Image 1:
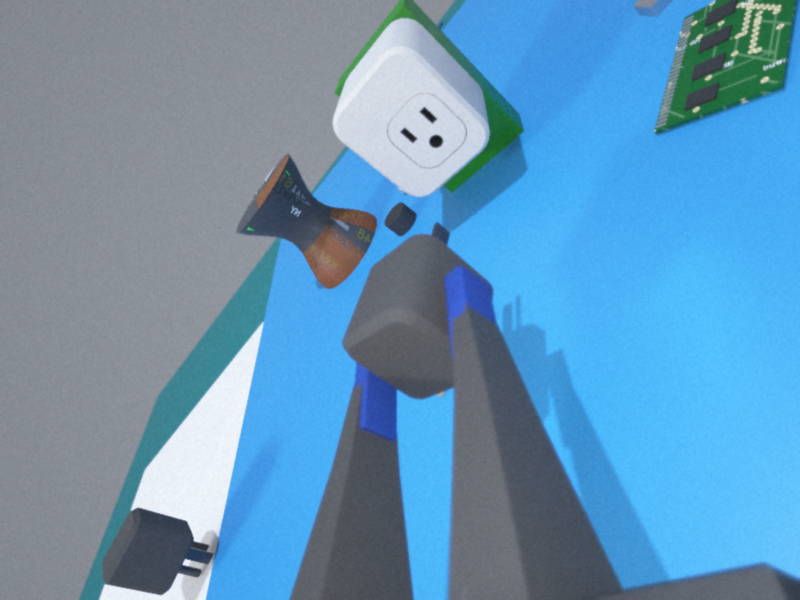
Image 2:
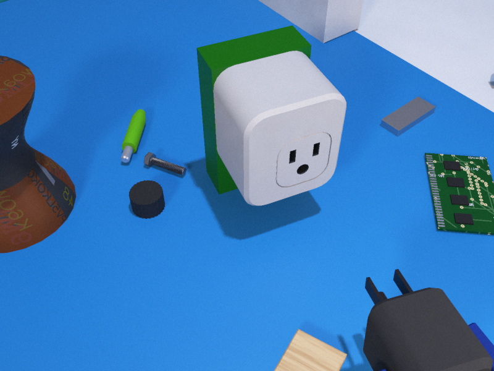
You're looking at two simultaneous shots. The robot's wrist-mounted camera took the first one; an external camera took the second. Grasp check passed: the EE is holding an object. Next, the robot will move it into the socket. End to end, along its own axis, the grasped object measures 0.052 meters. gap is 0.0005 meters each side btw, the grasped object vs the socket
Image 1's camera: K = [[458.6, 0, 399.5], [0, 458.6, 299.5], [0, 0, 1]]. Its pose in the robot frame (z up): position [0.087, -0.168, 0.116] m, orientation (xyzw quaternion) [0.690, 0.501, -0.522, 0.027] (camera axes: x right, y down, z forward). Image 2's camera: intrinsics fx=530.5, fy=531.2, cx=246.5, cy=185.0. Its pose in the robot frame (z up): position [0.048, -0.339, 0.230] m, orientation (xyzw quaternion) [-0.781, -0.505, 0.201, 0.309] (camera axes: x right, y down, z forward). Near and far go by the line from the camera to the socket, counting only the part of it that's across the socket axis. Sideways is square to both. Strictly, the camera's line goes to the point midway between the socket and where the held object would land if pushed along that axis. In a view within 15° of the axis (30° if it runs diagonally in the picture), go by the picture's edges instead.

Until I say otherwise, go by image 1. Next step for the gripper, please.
Tilt the object's rear end 10° right, pivoting on its tip. Move the object 5.8 mm left and 6.6 mm toward the camera. Then guide it straight in.

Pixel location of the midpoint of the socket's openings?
(426, 133)

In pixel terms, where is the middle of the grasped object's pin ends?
(440, 245)

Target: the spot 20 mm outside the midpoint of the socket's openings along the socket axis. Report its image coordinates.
(426, 155)

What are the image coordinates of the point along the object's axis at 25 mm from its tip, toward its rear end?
(427, 296)

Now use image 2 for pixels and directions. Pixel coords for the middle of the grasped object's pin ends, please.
(379, 285)

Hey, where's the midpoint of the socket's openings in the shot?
(303, 160)

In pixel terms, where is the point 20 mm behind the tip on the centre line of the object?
(403, 324)

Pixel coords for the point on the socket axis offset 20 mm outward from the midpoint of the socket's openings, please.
(323, 188)

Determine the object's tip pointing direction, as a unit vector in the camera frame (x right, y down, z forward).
[-0.28, -0.61, 0.74]

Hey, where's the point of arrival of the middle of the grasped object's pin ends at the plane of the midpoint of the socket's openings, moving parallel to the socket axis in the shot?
(301, 173)

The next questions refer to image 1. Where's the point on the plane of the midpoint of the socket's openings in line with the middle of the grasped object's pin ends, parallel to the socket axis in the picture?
(439, 146)
